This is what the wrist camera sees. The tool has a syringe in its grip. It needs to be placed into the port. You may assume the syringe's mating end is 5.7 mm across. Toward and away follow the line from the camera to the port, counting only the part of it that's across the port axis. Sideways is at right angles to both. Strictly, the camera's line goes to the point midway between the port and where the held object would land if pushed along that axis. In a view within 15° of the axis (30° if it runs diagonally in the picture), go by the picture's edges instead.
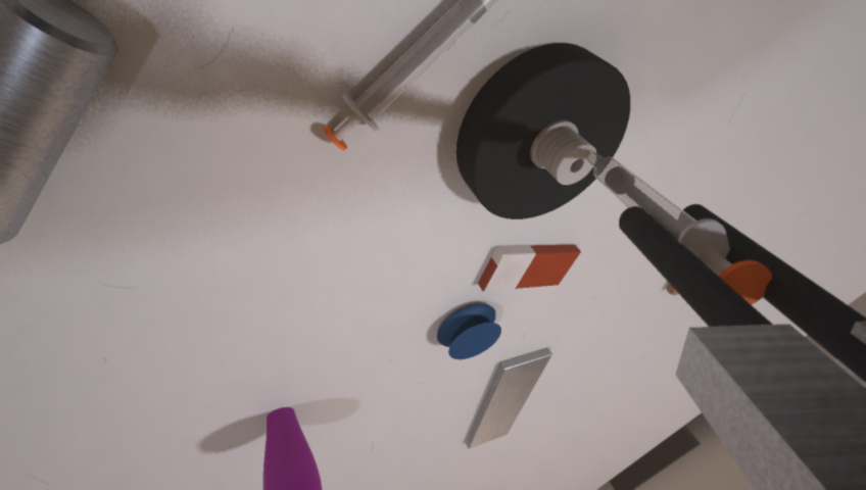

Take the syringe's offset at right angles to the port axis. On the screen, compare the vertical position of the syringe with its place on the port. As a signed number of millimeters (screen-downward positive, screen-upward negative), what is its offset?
-7.0 mm

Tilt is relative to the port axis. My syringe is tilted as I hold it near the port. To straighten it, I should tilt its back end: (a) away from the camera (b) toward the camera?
a

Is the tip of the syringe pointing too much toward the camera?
No

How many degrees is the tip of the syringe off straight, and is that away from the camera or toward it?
28°, away from the camera
